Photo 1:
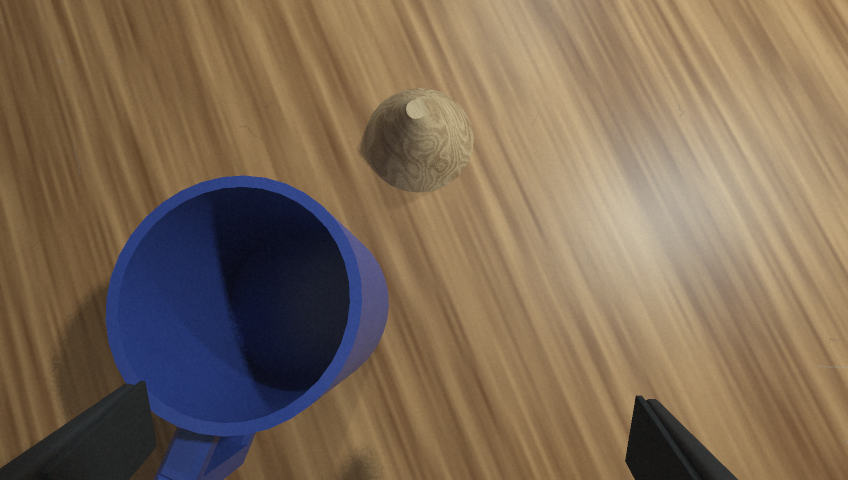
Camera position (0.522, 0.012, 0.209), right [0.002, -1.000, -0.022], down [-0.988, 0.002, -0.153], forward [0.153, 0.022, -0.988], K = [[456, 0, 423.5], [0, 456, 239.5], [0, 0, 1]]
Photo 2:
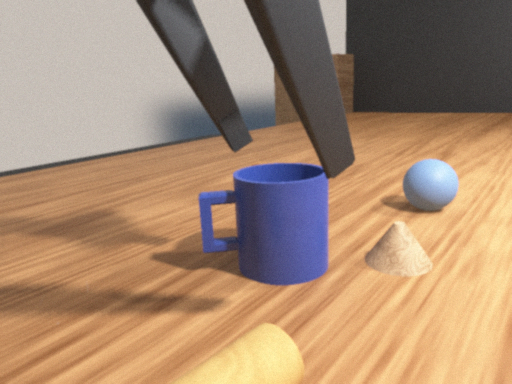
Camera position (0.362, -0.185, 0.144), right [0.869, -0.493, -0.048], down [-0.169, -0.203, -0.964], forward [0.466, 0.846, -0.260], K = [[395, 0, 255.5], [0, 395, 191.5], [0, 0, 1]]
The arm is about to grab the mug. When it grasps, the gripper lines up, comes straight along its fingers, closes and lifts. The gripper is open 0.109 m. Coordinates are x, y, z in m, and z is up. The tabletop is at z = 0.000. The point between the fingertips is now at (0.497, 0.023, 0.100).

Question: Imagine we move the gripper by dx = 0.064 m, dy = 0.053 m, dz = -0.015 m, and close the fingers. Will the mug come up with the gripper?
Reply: No
